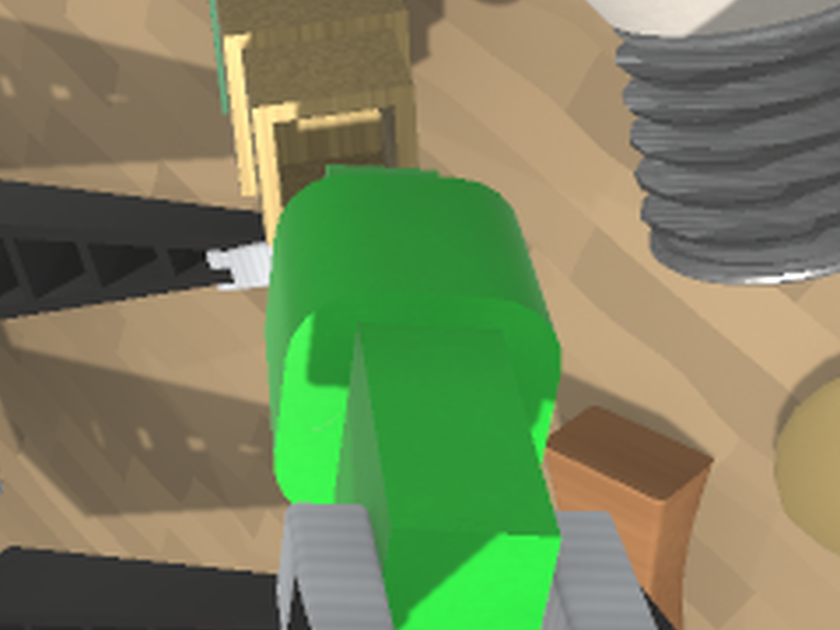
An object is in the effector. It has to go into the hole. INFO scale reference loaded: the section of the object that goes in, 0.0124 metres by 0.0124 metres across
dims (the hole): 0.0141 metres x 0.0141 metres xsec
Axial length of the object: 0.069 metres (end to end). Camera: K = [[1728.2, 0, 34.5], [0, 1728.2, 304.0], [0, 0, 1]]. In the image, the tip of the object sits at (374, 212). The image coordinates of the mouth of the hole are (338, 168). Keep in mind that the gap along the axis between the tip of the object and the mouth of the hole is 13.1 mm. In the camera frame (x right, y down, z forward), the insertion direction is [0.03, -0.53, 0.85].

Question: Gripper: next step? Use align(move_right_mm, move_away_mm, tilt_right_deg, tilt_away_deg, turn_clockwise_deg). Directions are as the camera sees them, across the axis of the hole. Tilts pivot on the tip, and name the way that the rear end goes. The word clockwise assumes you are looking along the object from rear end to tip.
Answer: align(-2.6, 0.3, 3, 0, -11)
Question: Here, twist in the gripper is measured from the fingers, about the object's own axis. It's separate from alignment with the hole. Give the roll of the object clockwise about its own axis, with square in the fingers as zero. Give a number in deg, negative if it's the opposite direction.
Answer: 0
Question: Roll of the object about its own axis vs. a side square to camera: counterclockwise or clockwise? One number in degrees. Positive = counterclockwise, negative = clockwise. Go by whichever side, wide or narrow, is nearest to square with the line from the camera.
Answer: -16
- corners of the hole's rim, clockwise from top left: (274, 124), (394, 107), (401, 211), (285, 226)
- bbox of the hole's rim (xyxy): [274, 107, 401, 226]
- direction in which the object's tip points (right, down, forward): [0.07, -0.53, 0.84]
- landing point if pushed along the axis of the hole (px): (359, 160)
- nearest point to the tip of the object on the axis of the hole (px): (353, 221)
